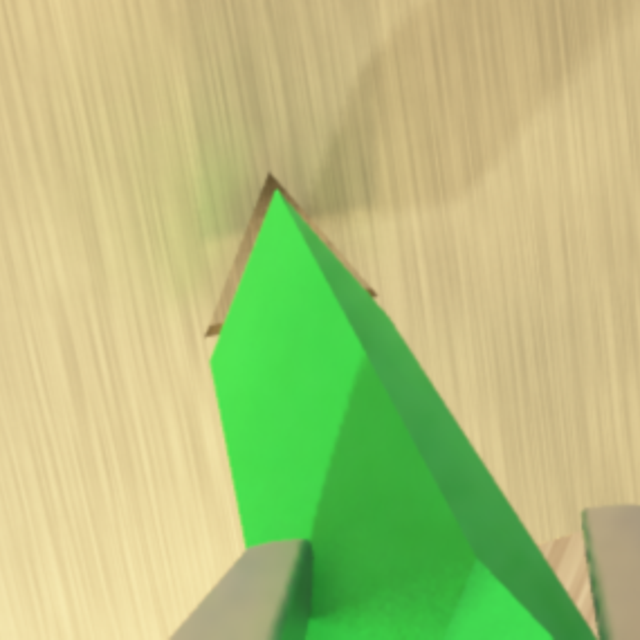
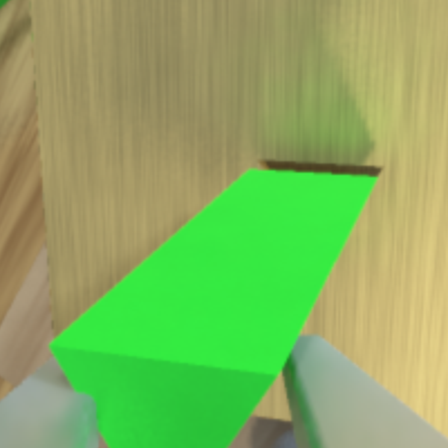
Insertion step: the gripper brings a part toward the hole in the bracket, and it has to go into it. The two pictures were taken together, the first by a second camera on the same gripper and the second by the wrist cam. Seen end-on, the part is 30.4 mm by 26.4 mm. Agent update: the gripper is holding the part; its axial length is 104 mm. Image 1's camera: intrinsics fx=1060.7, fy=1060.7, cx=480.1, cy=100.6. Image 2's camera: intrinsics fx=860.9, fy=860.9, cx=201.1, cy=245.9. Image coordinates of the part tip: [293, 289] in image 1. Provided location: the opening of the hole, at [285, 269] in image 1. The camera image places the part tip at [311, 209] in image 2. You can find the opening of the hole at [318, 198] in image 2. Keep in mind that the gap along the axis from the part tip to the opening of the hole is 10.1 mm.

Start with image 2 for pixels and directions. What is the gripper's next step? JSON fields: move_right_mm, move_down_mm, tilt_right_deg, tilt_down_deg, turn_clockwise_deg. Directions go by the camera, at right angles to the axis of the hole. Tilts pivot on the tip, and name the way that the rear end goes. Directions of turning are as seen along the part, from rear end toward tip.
{"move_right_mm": -0.2, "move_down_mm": 0.1, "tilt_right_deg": 0, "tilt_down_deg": 0, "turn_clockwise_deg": 0}
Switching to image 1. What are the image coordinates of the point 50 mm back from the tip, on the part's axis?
[355, 429]
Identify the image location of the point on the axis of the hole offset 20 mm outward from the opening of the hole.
[303, 310]
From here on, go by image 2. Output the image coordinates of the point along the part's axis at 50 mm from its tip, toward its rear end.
[260, 280]
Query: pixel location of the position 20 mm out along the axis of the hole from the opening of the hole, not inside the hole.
[302, 221]
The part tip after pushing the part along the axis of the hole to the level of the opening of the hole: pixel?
[318, 198]
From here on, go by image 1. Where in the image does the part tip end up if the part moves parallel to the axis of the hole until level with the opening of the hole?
[284, 269]
